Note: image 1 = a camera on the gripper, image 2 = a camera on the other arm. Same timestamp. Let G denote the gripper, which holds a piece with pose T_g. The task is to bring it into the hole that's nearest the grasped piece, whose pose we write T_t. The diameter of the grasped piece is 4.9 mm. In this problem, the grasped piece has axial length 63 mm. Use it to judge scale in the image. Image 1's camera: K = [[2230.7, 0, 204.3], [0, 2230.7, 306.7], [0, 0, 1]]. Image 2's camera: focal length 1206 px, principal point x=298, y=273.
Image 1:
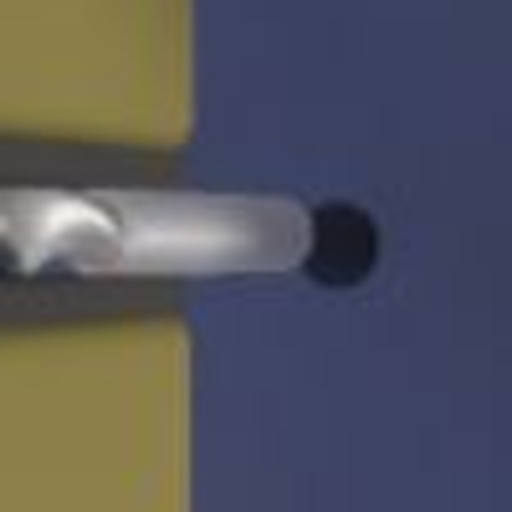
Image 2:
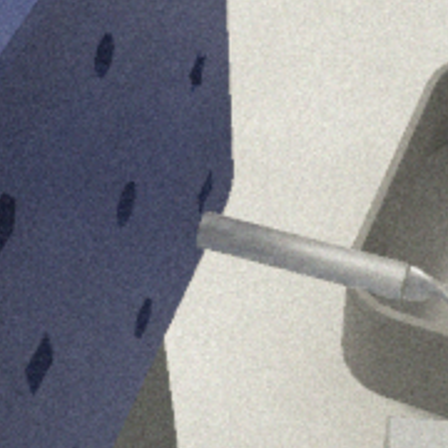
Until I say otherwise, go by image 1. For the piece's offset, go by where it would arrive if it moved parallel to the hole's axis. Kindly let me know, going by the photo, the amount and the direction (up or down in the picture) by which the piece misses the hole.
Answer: Up, 0.8 mm
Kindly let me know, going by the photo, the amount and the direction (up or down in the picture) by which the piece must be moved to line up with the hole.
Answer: Down, 0.8 mm
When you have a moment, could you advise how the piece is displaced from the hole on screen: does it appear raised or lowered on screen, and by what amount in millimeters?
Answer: Raised, 0.8 mm
